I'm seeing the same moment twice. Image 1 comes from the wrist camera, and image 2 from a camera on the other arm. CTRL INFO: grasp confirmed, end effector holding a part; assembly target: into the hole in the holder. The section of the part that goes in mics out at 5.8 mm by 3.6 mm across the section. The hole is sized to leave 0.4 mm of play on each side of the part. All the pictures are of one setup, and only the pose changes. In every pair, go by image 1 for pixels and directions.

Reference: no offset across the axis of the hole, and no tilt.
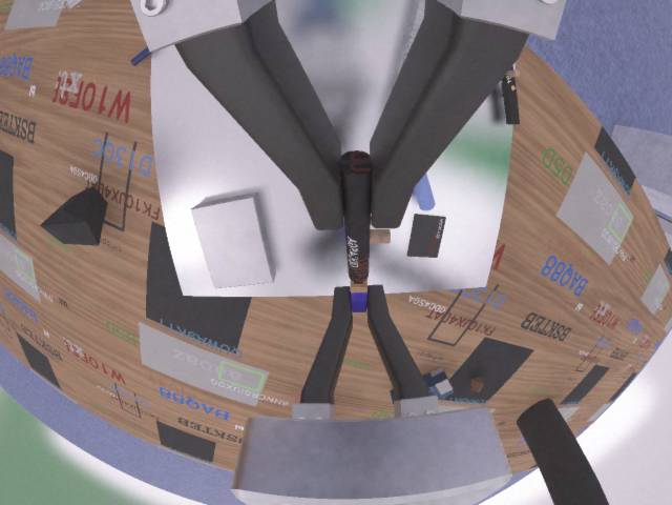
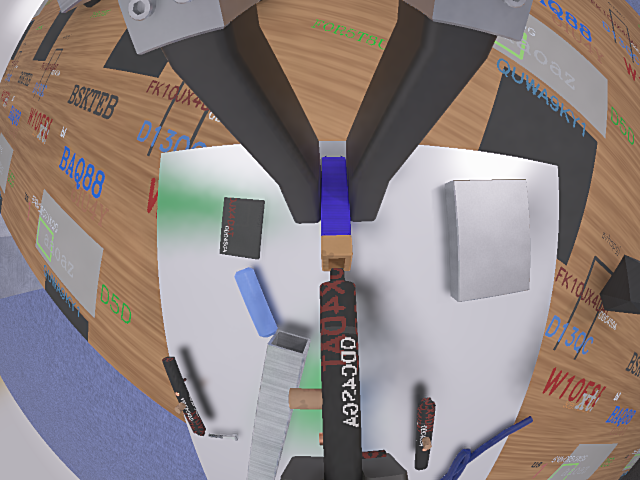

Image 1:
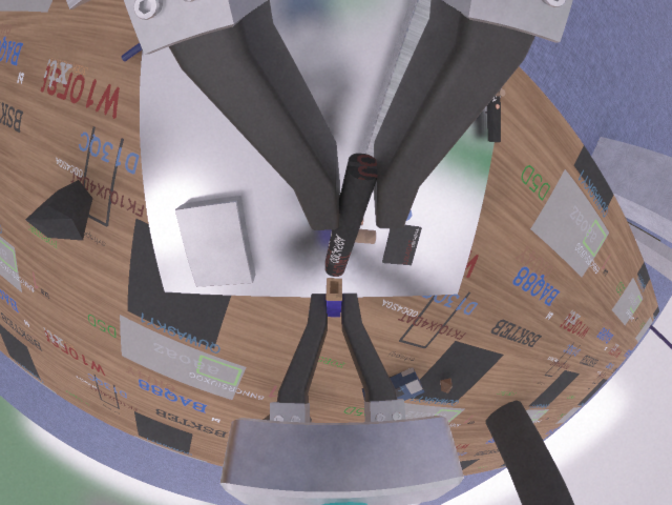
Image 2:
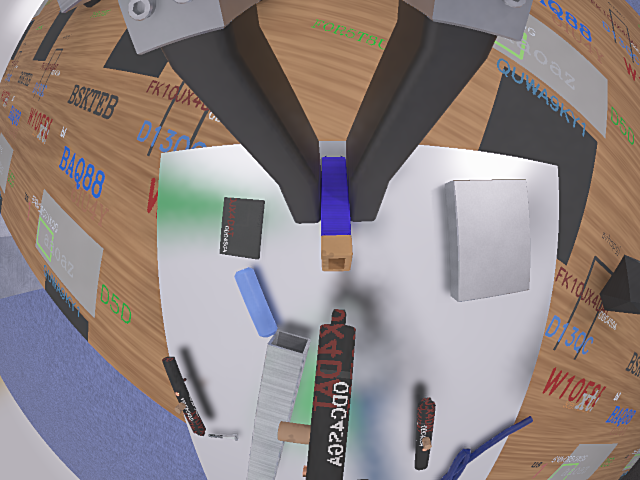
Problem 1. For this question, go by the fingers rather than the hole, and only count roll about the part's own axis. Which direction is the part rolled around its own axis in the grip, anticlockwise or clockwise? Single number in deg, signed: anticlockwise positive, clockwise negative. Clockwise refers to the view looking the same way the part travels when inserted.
0
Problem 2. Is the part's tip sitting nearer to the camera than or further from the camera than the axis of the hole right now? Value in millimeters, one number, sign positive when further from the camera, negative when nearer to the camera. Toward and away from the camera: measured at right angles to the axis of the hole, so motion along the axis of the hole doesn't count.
3.9
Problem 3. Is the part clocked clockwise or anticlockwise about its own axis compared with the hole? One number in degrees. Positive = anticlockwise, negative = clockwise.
0
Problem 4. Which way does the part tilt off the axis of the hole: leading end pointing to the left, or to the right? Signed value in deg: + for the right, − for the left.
-6
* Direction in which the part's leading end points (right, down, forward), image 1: [-0.16, 0.45, 0.88]

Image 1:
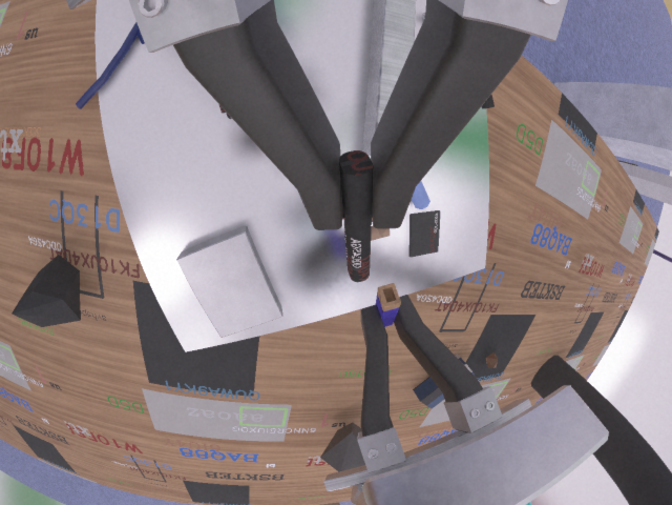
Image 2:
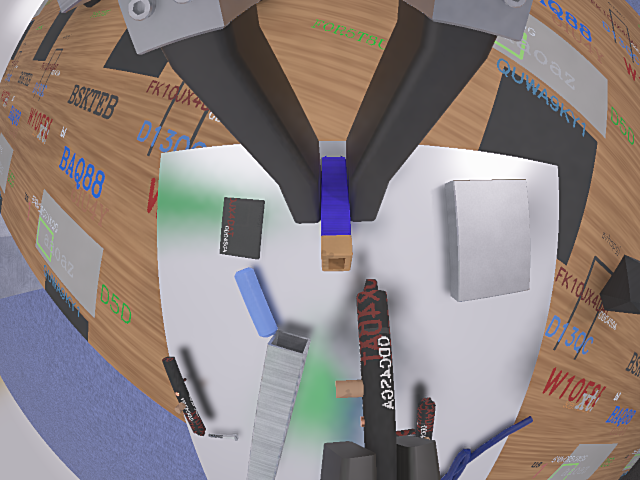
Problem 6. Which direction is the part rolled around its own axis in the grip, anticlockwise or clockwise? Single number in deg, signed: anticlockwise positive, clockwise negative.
16
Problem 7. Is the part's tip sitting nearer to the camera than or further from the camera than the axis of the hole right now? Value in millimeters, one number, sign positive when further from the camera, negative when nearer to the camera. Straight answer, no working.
7.8
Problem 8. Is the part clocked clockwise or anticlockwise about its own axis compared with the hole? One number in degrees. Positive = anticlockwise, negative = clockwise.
1
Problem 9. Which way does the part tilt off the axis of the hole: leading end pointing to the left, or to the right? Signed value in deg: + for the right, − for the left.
0
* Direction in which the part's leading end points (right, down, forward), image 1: [0.03, 0.50, 0.86]

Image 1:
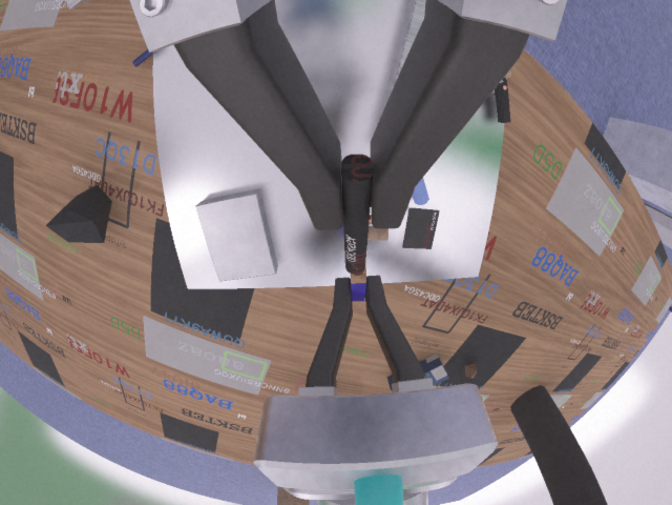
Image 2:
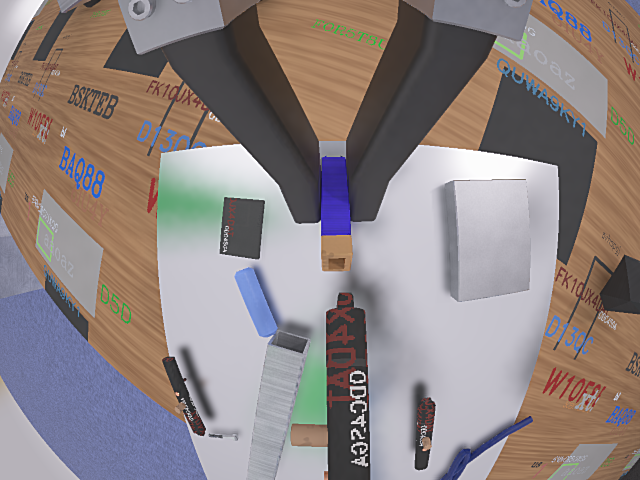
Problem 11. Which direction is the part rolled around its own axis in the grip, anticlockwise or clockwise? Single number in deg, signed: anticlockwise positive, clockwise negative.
0
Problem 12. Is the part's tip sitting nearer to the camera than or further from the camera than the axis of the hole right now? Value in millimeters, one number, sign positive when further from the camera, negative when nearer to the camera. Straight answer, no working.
-3.4
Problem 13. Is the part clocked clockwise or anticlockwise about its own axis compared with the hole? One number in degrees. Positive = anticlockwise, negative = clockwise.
-1
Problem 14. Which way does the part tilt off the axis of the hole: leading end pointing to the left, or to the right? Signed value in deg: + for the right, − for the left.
-1
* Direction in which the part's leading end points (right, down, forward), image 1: [0.01, 0.42, 0.91]

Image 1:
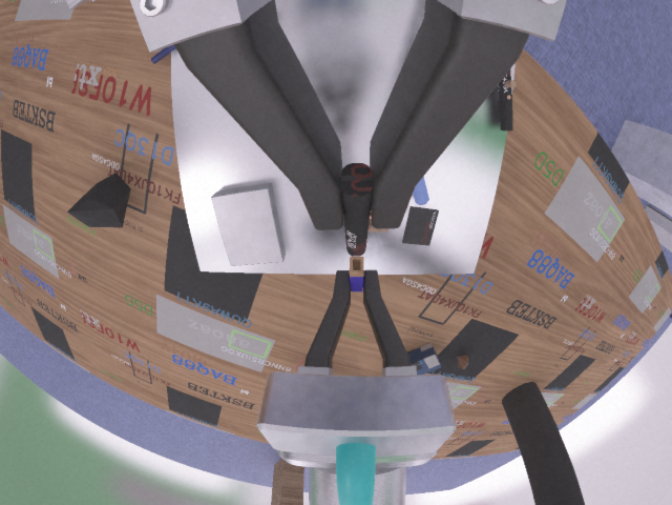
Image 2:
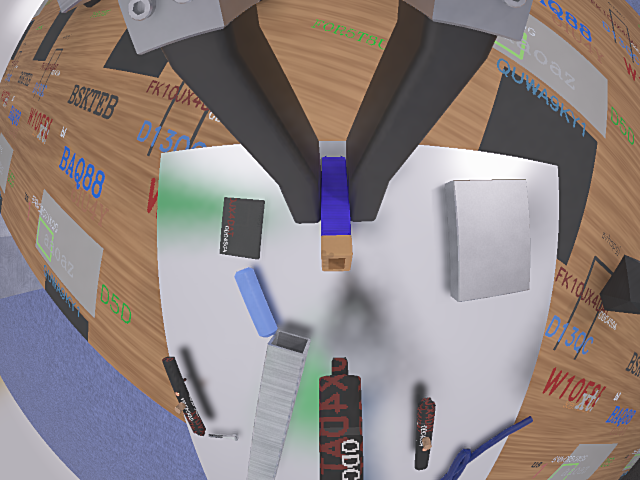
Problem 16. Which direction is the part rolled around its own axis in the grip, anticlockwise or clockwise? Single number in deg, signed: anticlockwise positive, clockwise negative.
0
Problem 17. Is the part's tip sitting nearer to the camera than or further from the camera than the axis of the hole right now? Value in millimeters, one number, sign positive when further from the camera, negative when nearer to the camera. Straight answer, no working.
-1.5
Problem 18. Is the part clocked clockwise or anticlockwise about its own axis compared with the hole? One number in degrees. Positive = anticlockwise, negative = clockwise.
3
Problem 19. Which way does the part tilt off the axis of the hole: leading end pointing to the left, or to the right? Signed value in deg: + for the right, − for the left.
-1
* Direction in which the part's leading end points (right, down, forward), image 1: [0.02, 0.24, 0.97]

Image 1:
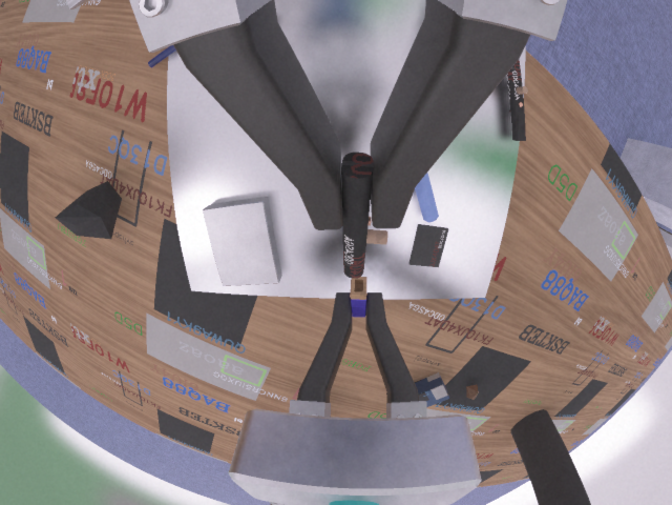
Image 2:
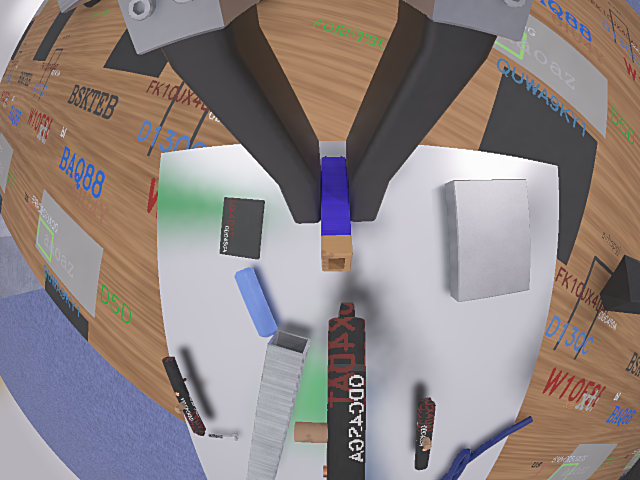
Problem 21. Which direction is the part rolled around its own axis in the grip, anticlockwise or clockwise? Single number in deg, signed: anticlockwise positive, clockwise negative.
-5
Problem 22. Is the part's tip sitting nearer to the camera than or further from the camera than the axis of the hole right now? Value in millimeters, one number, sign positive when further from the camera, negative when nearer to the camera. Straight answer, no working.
2.5
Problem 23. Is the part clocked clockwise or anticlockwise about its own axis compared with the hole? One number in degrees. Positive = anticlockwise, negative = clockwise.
-2
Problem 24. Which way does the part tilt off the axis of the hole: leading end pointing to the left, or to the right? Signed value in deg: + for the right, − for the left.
-2
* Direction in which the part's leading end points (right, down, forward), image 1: [0.00, 0.46, 0.89]
